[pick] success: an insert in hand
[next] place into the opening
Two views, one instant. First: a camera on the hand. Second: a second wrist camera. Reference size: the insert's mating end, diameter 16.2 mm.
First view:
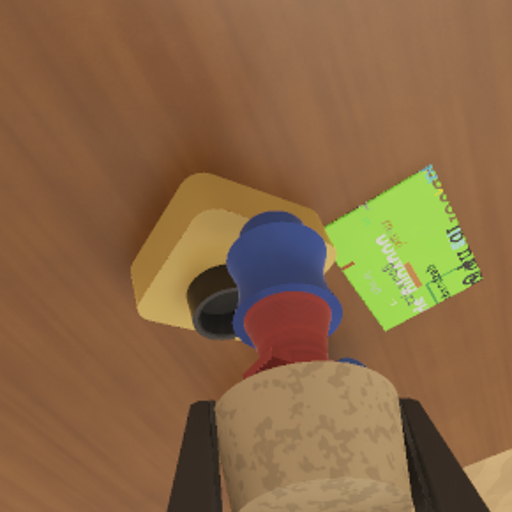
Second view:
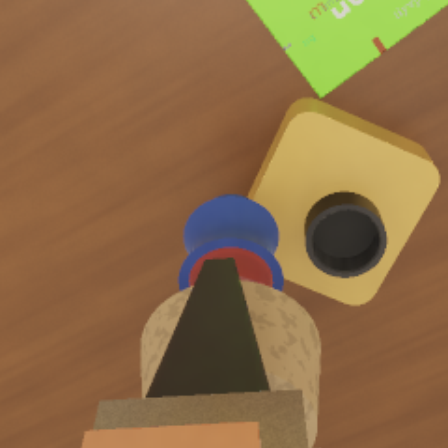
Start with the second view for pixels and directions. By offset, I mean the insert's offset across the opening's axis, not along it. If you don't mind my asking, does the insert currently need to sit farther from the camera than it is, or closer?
farther
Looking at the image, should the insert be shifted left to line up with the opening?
No
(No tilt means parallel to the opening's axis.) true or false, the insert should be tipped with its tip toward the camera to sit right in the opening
false
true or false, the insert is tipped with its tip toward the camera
true
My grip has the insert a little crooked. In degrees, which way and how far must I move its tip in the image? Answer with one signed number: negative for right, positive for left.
-3°
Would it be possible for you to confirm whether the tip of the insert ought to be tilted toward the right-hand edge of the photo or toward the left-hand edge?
It ought to be tilted toward the right-hand edge.
